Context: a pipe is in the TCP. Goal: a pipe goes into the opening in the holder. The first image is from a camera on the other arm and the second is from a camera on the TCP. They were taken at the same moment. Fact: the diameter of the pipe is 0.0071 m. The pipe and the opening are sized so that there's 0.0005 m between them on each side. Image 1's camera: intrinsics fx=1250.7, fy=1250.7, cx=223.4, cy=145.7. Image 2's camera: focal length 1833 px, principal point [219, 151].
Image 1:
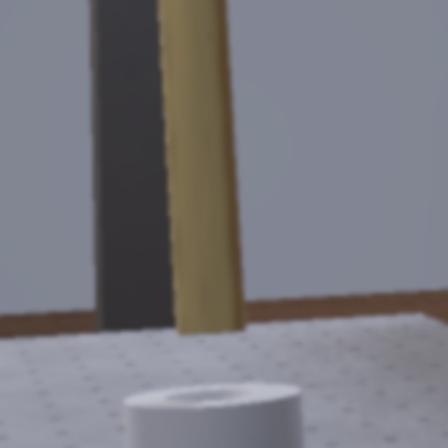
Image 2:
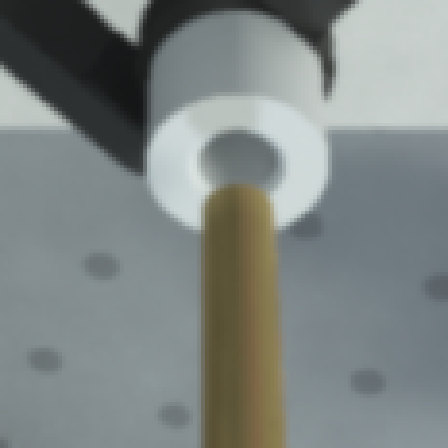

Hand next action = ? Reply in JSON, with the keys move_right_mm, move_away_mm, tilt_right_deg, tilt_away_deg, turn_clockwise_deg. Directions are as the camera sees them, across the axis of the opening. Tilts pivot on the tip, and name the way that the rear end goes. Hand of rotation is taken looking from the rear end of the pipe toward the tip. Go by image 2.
{"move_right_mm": 0.0, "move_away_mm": -0.4, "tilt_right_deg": 0, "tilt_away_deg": -1, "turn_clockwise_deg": 0}
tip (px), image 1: [211, 332]
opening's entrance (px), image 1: [212, 395]
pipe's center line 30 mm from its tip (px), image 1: [195, 39]
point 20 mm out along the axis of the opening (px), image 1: [200, 195]
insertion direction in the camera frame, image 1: [0.06, 0.99, -0.08]
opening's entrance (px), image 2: [237, 167]
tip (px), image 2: [237, 211]
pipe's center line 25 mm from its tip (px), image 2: [242, 405]
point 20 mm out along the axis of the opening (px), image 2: [239, 308]
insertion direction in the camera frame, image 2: [0.00, -0.62, 0.78]
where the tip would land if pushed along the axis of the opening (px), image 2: [237, 170]
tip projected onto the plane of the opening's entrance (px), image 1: [215, 394]
